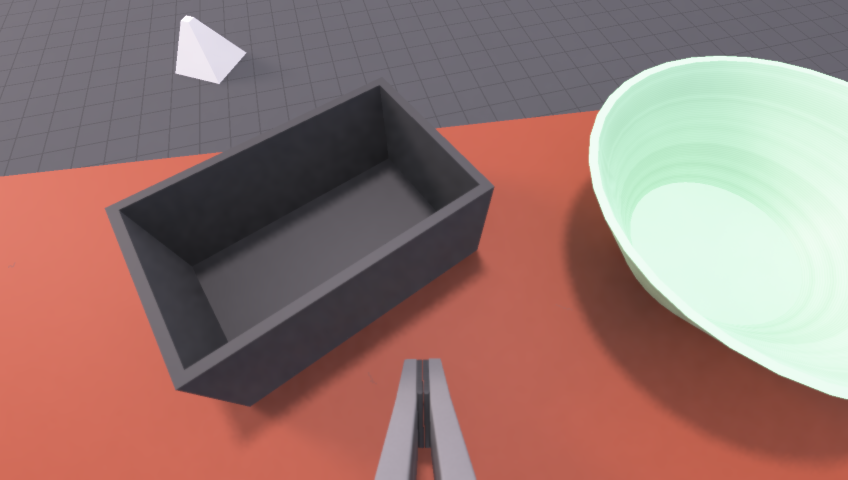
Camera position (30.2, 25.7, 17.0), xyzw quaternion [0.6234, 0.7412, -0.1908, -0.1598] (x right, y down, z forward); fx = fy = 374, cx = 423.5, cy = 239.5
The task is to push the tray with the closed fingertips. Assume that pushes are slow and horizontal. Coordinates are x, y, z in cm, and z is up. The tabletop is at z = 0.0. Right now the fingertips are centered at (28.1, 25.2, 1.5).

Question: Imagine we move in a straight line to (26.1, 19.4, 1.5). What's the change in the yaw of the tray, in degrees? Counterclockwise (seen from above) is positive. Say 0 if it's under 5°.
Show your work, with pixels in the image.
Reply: The push goes from (423, 384) to (295, 310).
In the image, it goes mostly left.
The center of mass is at (323, 238). Projected to the push's height, it's at (326, 244).
The push's line passes below the center of mass.
Pushing left, below the center of mass, turns it clockwise.
Answer: -21

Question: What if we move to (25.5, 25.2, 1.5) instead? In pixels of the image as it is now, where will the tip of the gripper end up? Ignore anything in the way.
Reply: (433, 319)
